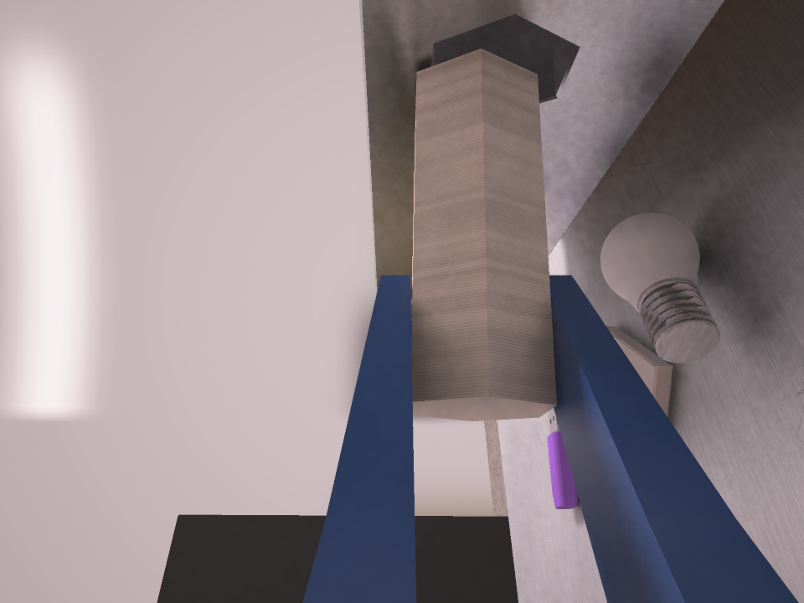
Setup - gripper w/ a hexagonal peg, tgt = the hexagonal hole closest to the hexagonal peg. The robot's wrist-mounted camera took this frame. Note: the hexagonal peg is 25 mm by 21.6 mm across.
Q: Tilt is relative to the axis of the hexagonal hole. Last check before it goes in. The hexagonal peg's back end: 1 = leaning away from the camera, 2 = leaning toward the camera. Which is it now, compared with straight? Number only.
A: 2
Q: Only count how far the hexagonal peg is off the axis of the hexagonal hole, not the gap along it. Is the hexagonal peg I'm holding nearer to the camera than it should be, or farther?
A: It's farther than it should be.
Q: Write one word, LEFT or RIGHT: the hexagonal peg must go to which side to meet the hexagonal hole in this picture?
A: RIGHT
